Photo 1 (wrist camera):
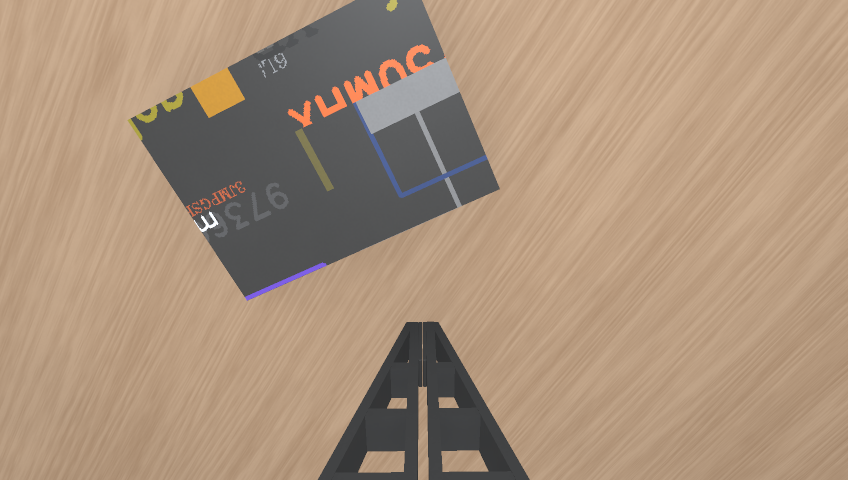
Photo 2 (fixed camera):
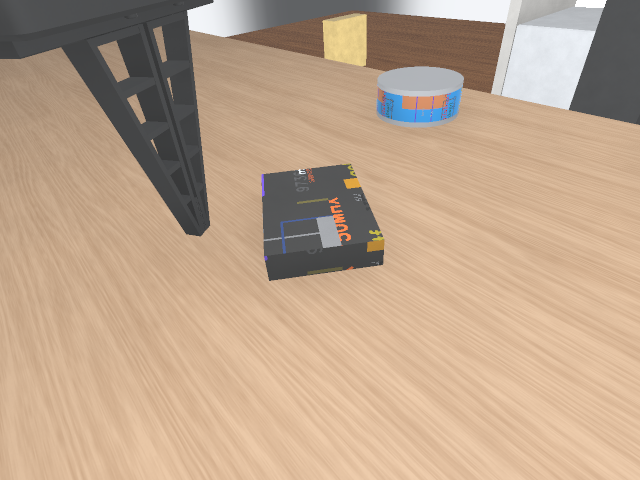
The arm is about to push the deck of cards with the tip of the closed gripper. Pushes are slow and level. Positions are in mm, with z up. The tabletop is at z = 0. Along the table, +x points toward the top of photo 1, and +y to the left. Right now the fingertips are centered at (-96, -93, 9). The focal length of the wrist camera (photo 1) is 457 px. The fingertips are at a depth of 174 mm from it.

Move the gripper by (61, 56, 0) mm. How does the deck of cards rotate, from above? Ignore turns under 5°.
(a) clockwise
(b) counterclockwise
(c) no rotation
a

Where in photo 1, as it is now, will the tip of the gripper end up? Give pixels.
(254, 177)

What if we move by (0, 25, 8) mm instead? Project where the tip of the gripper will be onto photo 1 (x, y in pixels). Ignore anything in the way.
(352, 347)
